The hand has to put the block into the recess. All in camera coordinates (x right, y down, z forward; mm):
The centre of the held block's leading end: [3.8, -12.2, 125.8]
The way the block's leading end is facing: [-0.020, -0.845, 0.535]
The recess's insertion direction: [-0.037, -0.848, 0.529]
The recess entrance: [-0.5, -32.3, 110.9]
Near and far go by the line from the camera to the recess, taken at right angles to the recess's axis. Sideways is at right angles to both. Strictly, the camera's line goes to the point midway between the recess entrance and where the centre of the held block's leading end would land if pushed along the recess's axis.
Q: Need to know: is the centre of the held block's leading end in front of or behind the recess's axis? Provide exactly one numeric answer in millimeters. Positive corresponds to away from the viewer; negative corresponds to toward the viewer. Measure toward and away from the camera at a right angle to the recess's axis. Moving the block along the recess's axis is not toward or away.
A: 23

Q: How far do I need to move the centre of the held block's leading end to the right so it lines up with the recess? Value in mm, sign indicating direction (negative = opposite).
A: -3

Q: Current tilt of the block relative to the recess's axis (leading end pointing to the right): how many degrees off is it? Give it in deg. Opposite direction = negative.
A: 1.0
